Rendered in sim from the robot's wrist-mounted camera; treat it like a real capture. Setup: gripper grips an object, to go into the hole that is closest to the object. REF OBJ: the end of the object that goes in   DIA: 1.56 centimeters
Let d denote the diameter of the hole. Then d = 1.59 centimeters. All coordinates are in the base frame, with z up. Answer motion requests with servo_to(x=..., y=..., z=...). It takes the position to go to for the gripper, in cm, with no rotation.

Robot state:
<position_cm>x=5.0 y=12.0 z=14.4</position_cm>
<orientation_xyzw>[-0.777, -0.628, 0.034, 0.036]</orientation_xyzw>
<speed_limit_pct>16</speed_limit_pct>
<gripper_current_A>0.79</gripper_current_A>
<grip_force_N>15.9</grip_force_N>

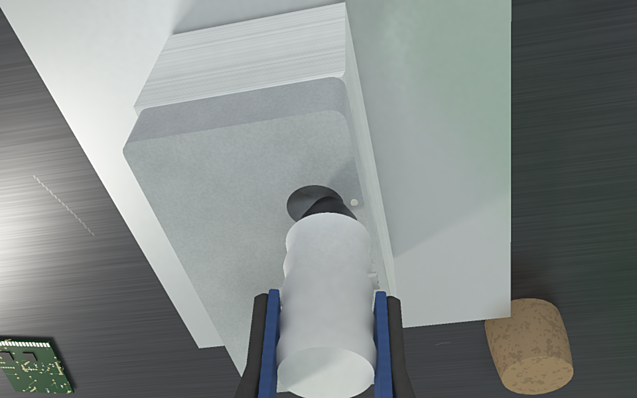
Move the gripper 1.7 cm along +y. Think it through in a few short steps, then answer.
Now at x=5.0 y=12.0 z=14.4
Move by x=0.0 y=1.7 z=0.0
x: 5.0 + 0.0 = 5.0
y: 12.0 + 1.7 = 13.7
z: 14.4 + 0.0 = 14.4
Answer: servo_to(x=5.0, y=13.7, z=14.4)
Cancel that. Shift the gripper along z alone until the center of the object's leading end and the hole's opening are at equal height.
servo_to(x=5.0, y=12.0, z=14.4)
